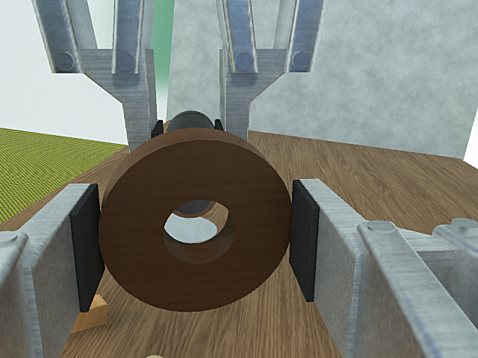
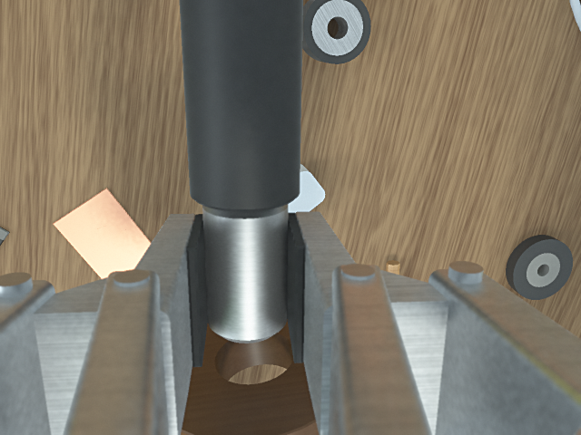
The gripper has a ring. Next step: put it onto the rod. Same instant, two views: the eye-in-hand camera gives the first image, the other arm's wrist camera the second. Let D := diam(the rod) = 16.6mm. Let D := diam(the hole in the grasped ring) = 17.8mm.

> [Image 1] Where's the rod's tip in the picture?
(189, 193)
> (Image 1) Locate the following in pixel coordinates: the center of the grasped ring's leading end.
(195, 214)
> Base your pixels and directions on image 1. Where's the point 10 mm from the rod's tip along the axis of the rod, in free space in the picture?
(189, 207)
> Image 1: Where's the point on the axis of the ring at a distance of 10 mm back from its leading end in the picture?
(200, 232)
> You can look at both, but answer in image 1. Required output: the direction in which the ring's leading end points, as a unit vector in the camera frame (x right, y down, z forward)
[-0.21, -0.38, 0.90]
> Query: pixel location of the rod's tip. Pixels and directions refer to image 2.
(247, 326)
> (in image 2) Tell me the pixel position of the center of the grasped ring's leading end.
(254, 356)
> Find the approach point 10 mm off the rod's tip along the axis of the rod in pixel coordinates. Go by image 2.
(248, 366)
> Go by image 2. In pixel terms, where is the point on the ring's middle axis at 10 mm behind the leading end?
(260, 390)
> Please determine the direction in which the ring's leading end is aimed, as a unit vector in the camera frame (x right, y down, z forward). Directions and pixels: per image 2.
[-0.10, -0.90, -0.43]
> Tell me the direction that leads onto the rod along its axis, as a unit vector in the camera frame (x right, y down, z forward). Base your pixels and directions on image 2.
[0.01, -0.94, -0.35]
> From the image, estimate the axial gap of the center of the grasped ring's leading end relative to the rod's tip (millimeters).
9.0
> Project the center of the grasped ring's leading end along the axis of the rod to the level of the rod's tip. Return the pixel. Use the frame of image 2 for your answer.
(254, 320)
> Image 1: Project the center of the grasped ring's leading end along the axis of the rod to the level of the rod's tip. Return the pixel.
(195, 201)
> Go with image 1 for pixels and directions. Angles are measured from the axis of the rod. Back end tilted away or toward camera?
away
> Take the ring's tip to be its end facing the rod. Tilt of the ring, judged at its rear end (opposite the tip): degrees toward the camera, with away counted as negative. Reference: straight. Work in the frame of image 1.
-4°
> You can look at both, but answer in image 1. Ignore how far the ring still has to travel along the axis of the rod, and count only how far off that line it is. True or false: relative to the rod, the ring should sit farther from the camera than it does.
False
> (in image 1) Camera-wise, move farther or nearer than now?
Nearer
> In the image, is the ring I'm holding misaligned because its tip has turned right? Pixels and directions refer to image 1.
No
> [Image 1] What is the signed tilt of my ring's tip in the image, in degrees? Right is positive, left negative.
-7°
